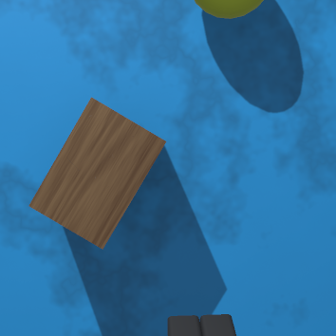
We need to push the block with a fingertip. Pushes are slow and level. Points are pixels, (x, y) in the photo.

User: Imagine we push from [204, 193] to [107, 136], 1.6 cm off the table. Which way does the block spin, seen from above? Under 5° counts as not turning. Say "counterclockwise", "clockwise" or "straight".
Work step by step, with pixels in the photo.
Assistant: In the photo, it goes mostly left.
The center of mass is at [102, 171].
The push's line passes above the center of mass.
Pushing left, above the center of mass, turns it counterclockwise.
Answer: counterclockwise
